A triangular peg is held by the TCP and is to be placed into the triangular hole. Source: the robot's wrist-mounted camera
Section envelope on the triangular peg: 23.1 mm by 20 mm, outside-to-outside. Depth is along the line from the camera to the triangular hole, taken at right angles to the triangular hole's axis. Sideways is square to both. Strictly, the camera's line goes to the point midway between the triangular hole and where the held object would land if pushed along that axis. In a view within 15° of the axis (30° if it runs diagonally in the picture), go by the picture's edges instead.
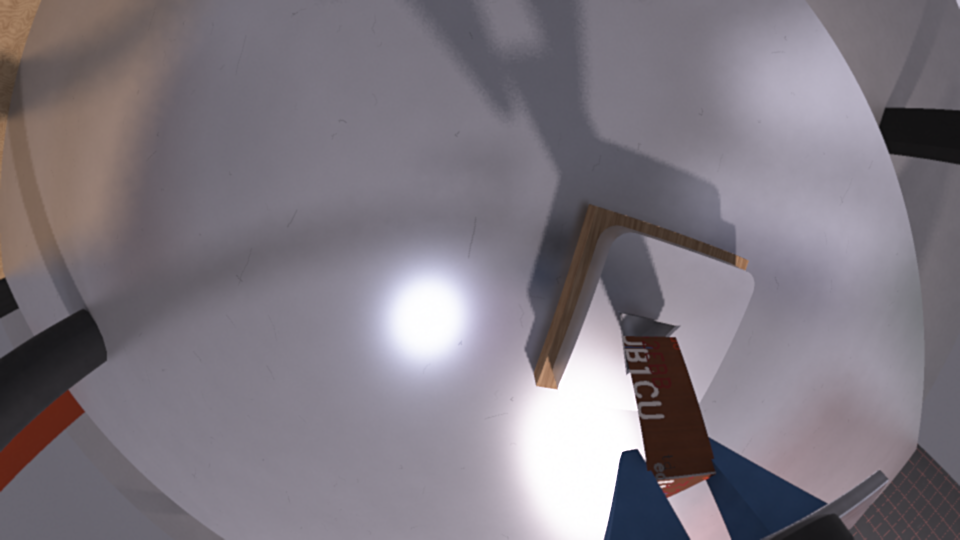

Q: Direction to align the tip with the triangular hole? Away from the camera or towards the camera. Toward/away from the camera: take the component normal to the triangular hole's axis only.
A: Towards
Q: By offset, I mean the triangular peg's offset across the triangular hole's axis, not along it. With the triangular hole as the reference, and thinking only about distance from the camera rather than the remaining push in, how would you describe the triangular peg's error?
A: Further from the camera than the target
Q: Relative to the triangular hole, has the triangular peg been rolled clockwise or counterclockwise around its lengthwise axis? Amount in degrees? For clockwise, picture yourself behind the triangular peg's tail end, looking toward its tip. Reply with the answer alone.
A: Counterclockwise, 14 degrees
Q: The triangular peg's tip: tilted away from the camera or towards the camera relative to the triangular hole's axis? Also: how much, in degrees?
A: Towards, 8 degrees
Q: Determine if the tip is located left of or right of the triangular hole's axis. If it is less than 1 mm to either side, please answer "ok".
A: Left
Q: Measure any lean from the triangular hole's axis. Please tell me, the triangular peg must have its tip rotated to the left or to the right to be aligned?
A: To the left.
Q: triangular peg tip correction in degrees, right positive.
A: -17
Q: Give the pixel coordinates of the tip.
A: (645, 348)
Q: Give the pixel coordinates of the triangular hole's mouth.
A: (643, 338)
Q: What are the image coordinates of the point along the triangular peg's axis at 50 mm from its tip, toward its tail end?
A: (671, 461)
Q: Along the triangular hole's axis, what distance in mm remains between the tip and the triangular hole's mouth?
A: 4.9 mm
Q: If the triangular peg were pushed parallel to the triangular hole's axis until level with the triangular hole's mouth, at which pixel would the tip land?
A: (640, 342)
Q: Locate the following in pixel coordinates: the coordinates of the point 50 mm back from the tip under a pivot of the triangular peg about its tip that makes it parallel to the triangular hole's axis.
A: (705, 429)
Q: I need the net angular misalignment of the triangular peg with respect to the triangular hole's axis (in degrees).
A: 18 degrees
